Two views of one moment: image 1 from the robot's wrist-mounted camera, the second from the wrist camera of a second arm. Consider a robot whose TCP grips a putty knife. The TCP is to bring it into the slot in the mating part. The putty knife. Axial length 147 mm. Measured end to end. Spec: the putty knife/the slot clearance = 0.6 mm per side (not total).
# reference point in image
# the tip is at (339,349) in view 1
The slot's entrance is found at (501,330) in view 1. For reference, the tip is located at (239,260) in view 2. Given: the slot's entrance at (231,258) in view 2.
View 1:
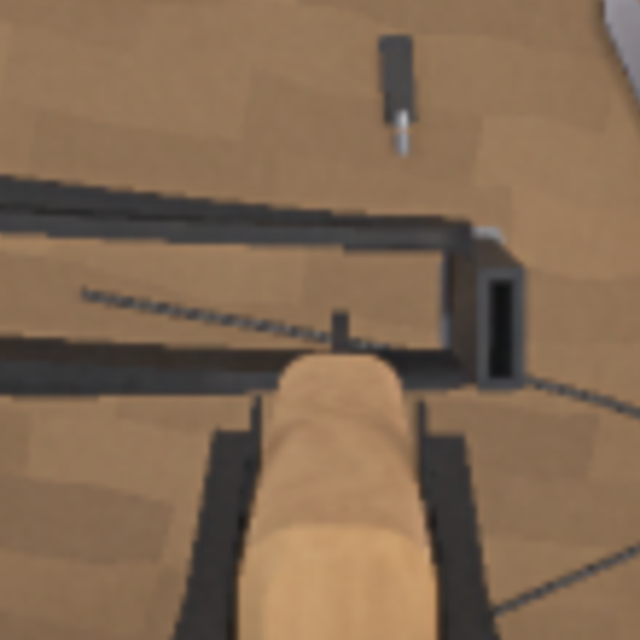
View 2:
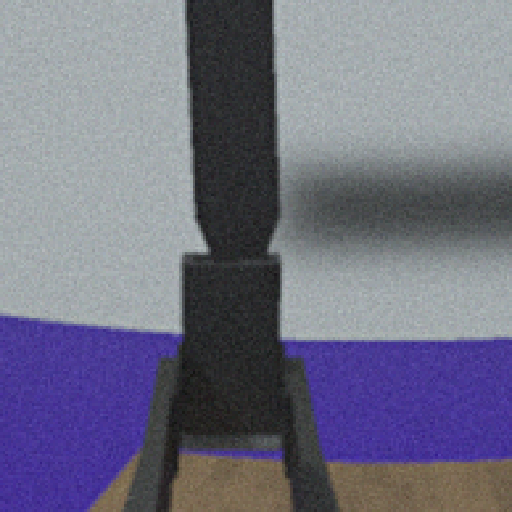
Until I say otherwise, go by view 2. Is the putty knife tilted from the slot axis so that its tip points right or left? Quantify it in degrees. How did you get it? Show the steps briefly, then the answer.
Tip at (239,260)
30 mm back along its center line: (232,82)
If it were straight, that would be at (239,81)
The difference has a component of 7.0 px left
At about 6.28 px/mm, that's 7.0 / 6.28 = 1.1 mm
Its tail end leans asin(1.1 / 30) = 2° that way, so its tip points right
So: right, 2 deg

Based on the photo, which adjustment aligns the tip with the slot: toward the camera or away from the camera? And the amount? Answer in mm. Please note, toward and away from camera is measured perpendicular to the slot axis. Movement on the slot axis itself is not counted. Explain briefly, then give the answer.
View 2: tip at (239,260), slot at (231,258)
View 1: tip at (339,349), slot at (501,330)
Let g be the gap along the axis, d the offset away from view 2's camera, and s the offset to the right in view 2
s ≈ 1.4 mm
In view 2 it looks -0.4 mm out along the axis: 0.95 g + 0.31 d = -0.4
In view 1 it looks -20.7 mm across the axis (right is positive): 0.81 d - 0.59 s = -20.7
Solving: g = 7.6 mm, d = -24.5 mm
So: away, 24.5 mm

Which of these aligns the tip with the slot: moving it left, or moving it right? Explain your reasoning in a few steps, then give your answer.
Tip at (239,260), slot at (231,258)
Gap along the axis ≈ 7.7 mm
Pushed straight in, it lands at (239,303)
Its miss has a component of 7.6 px right
Scale that way ≈ 5.56 px/mm
Offset = 7.6 / 5.56 = 1.4 mm
So: left

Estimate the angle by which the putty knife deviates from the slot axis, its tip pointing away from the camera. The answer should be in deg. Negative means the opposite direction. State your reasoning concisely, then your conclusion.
If it were straight, the putty knife would be seen about 72° from end-on
It's seen about 69° from end-on
Its tail end leans 72 - 69 = 3° toward the camera, so its tip points away from the camera
So: +3

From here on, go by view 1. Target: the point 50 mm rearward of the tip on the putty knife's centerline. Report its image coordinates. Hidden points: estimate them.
(339,410)

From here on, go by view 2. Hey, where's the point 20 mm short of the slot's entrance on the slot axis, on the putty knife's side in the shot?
(231,159)

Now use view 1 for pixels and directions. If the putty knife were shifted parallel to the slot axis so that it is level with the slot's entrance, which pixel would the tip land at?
(337,339)

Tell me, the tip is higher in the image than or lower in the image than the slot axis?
lower

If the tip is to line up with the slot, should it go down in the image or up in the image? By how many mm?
up, 1.0 mm
